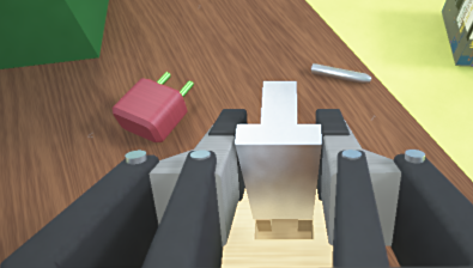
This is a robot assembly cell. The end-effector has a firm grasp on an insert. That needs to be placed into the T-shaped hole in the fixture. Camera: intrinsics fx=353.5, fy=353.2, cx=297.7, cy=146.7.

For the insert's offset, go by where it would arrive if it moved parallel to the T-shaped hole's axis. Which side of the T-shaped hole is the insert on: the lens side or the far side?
the lens side
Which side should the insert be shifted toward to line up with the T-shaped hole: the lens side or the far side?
the far side
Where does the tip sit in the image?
[283, 192]
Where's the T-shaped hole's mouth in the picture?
[284, 211]
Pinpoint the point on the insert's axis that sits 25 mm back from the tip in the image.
[281, 160]
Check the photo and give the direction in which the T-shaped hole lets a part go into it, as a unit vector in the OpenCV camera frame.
[-0.01, 0.56, 0.83]
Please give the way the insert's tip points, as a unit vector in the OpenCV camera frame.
[-0.01, 0.56, 0.83]
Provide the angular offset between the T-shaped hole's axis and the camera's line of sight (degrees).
23
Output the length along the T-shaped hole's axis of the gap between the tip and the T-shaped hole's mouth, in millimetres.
22.3
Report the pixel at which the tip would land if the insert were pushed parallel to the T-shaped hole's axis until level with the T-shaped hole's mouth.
[284, 213]
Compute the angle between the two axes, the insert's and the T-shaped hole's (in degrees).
0
